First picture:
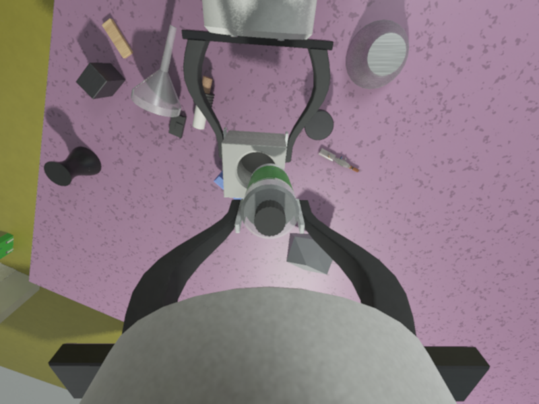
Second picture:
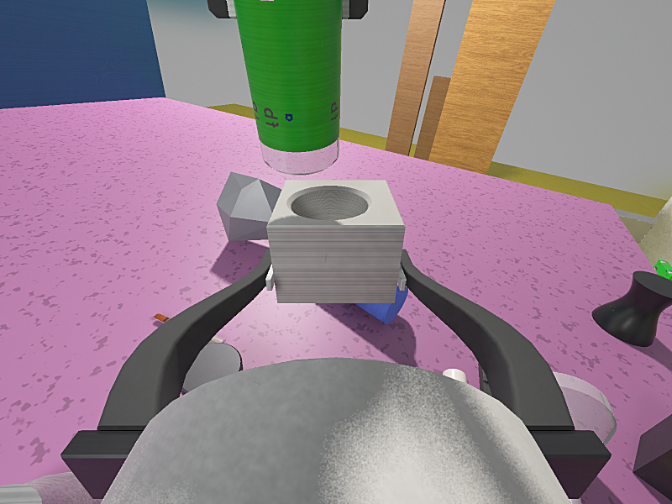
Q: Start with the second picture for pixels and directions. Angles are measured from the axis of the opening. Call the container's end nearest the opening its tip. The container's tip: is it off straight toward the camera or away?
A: Away, by 13°.
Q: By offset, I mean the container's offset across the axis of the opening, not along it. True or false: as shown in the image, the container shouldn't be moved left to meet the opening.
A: True
